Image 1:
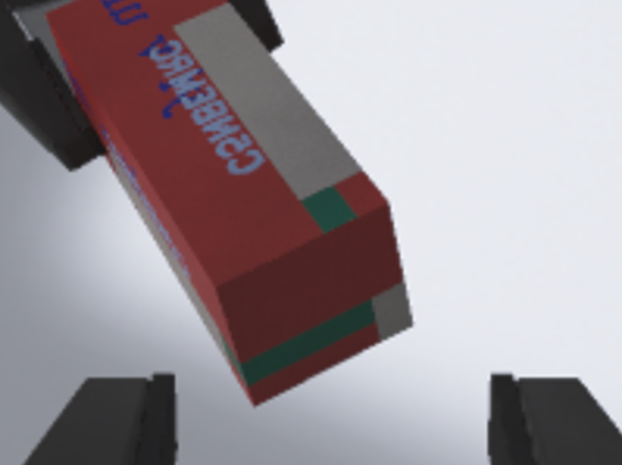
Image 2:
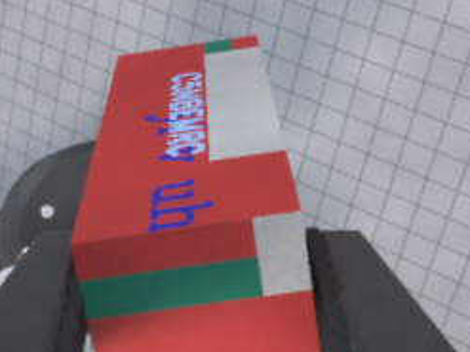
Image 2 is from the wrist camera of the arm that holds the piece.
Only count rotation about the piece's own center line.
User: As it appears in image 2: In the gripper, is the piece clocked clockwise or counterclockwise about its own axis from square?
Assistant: counterclockwise
